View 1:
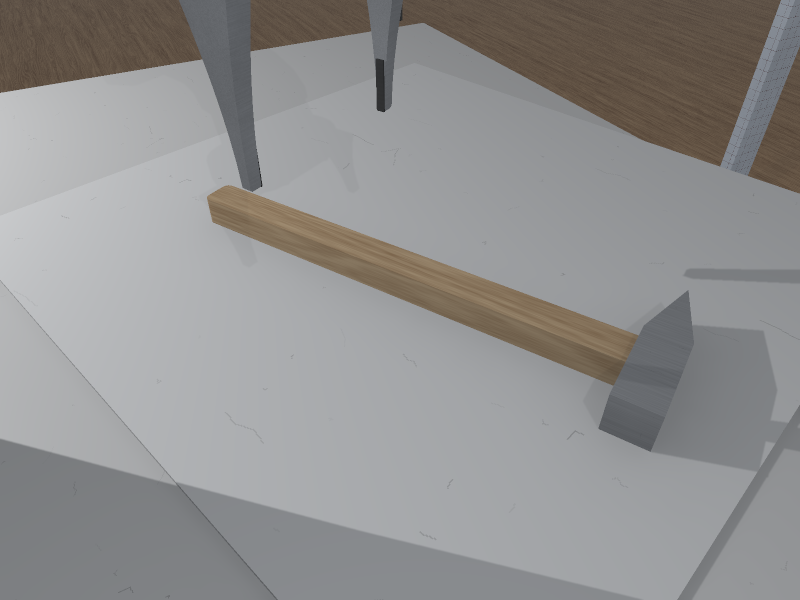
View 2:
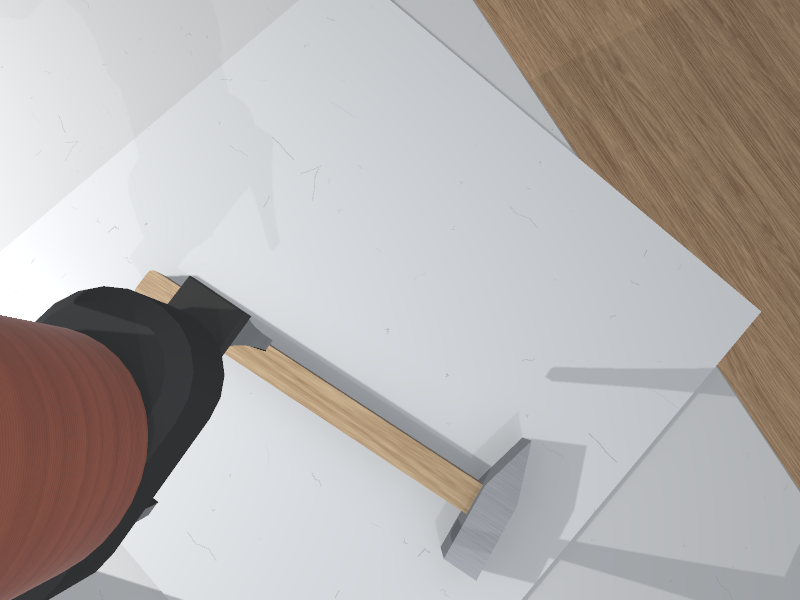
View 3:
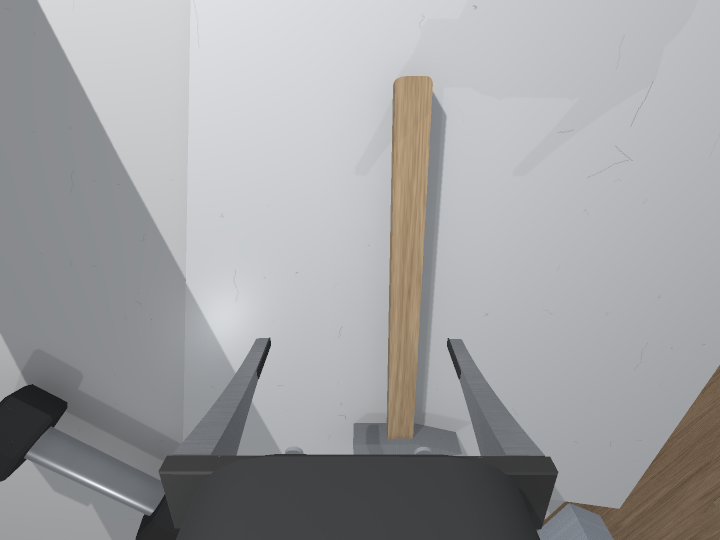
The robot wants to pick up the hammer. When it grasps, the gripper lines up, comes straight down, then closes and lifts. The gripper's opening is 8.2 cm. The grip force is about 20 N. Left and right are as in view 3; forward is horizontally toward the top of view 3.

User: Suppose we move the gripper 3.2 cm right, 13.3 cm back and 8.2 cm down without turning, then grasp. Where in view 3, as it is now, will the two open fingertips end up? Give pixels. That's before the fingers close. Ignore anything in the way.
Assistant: (347, 422) and (450, 423)

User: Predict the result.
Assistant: It's held firmly, and lifts cleanly.

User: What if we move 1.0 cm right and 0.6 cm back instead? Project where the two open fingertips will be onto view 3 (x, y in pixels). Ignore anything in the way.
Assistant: (293, 352) and (467, 352)

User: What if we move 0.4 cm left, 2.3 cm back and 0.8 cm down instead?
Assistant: (270, 370) and (432, 370)

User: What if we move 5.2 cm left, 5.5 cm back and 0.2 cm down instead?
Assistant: (182, 427) and (338, 427)

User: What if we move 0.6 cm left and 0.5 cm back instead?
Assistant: (259, 350) and (433, 351)

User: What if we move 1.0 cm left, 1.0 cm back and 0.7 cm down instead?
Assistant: (255, 349) and (422, 349)

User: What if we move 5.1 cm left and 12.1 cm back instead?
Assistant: (203, 513) and (342, 513)

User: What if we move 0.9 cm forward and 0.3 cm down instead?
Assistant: (270, 320) and (447, 321)

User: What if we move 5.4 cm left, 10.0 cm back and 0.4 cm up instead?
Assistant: (190, 496) and (336, 496)
